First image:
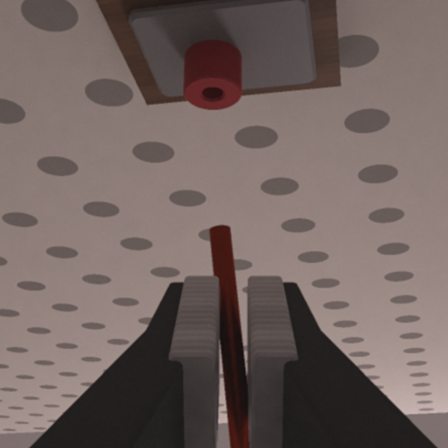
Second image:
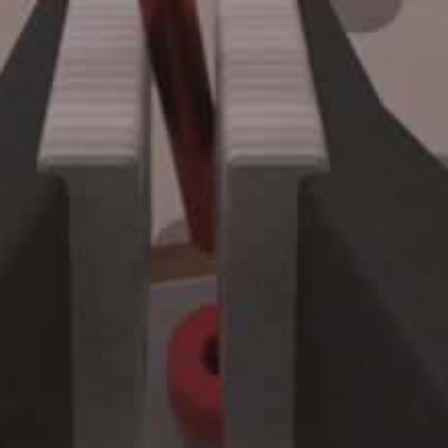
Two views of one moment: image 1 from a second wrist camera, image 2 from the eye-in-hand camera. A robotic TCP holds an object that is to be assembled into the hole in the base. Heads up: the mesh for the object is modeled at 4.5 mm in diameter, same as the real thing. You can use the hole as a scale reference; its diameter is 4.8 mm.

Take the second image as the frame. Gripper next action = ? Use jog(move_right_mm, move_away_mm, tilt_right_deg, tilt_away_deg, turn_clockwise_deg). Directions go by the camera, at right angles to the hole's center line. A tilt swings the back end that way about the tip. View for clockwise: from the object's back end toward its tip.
jog(1.9, 0.3, 6, -2, 0)
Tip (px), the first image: x=219, y=229
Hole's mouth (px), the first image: x=212, y=94
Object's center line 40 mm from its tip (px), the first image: x=240, y=425
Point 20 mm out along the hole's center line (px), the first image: x=211, y=172
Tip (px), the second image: x=212, y=232
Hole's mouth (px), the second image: x=224, y=355
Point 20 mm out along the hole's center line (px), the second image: x=228, y=286
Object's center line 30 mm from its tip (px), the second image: x=180, y=69
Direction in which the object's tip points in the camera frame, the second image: [0.10, 0.61, 0.78]
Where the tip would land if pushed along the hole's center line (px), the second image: x=208, y=357
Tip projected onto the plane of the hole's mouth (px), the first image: x=220, y=94
